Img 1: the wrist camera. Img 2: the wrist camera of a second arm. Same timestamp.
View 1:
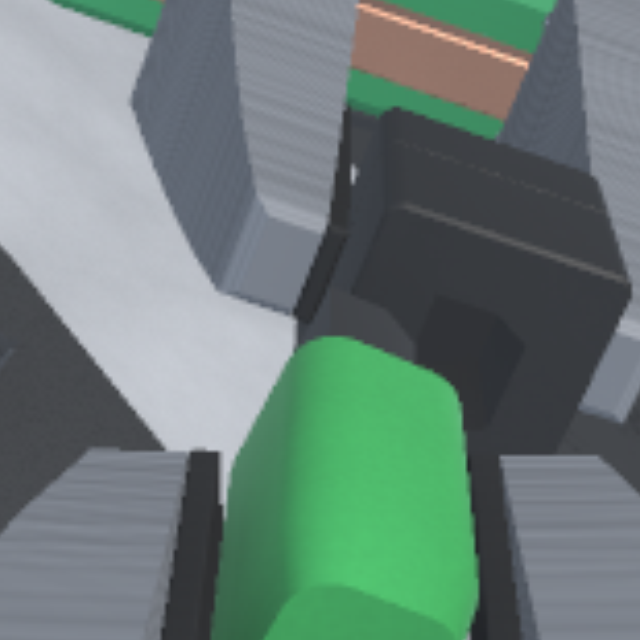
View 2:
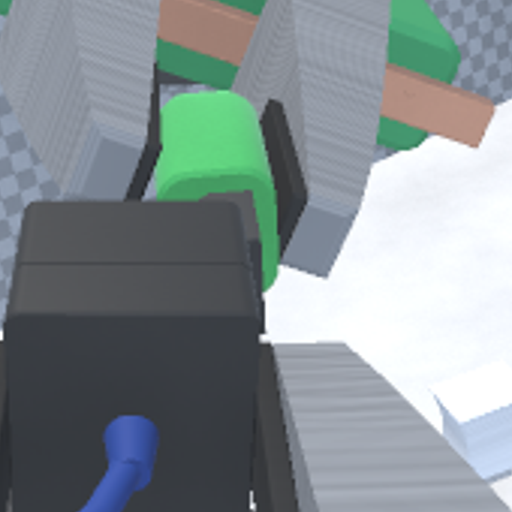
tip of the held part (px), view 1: [345, 363]
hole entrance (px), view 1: [458, 372]
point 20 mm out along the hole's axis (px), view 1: [470, 493]
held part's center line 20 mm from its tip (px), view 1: [343, 488]
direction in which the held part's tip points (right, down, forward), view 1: [0.02, -0.33, 0.94]
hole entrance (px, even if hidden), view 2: [132, 311]
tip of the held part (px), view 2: [225, 291]
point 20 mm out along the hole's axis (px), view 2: [132, 229]
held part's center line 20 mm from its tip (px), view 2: [215, 214]
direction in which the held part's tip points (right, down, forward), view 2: [-0.03, 0.33, -0.94]
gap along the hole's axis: 0.0048 m
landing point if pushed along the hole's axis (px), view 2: [228, 312]
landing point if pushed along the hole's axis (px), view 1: [345, 337]
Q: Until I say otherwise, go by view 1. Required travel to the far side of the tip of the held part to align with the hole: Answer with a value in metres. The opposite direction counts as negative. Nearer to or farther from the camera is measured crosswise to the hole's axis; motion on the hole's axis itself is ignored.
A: 0.0040
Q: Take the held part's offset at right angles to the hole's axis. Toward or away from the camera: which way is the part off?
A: Toward the camera
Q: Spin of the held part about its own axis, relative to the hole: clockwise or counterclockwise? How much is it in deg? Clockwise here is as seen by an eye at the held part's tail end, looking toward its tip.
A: clockwise, 5°
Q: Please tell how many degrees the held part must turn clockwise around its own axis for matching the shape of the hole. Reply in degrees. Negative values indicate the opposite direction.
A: -5
